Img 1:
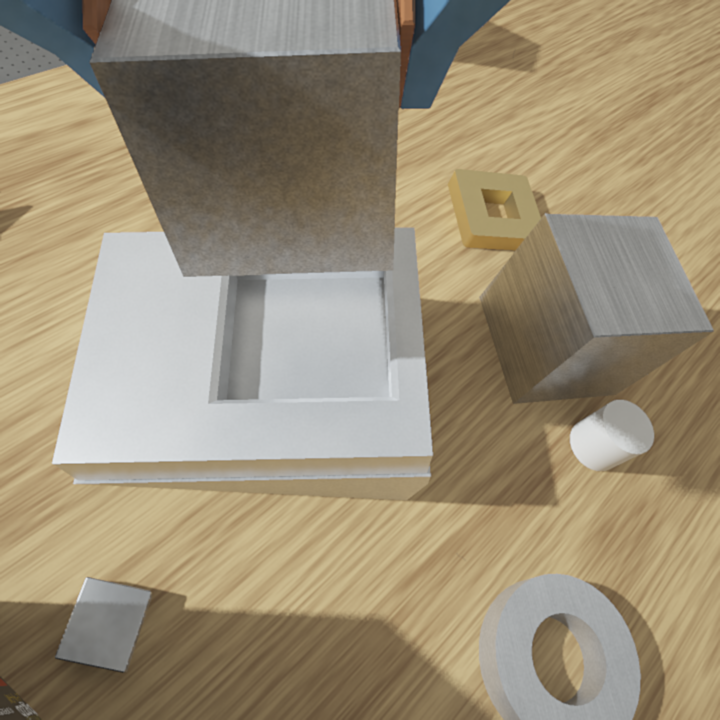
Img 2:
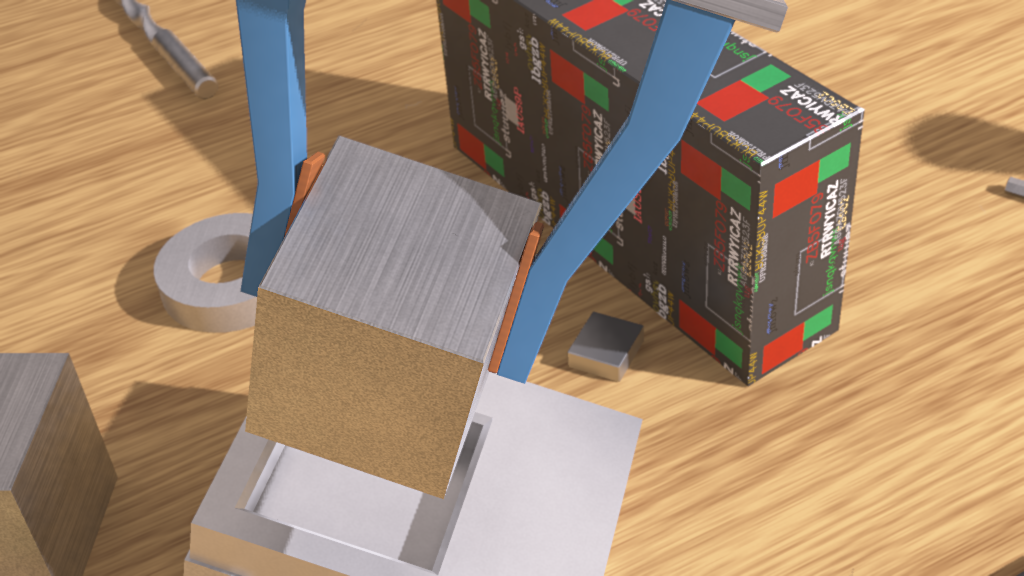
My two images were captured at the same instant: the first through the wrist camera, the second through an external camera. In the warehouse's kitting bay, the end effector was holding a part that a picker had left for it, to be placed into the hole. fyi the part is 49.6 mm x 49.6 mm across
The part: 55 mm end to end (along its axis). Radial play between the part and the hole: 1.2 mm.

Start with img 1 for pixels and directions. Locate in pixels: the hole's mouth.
(305, 320)
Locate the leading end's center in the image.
(292, 199)
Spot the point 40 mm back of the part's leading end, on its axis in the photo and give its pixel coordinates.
(268, 51)
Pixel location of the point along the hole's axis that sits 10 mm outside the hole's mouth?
(302, 302)
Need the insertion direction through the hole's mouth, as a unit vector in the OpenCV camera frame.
[0.00, 0.46, 0.89]
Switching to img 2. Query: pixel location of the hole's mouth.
(370, 460)
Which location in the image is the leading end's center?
(377, 387)
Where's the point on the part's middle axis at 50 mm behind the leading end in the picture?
(404, 256)
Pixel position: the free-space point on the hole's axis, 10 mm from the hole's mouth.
(374, 438)
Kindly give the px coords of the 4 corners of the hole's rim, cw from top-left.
(312, 364), (484, 420), (432, 566), (244, 504)
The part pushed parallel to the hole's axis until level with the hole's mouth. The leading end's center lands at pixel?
(358, 488)
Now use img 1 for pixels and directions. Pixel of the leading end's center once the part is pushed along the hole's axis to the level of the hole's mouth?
(306, 293)
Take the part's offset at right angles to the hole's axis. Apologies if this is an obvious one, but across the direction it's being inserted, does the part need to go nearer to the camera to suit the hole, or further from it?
nearer
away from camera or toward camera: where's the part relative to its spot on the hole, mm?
away from camera, 10 mm
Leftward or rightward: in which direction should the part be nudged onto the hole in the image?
Leftward
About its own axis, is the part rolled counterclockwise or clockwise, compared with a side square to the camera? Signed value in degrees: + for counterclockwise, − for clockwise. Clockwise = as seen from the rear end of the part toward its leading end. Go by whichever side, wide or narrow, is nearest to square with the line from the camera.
-9
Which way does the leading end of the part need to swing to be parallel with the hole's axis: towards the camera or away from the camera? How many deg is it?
away, 4°
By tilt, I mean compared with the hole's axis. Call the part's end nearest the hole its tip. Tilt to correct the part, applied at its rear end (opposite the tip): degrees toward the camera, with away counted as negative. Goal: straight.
4°
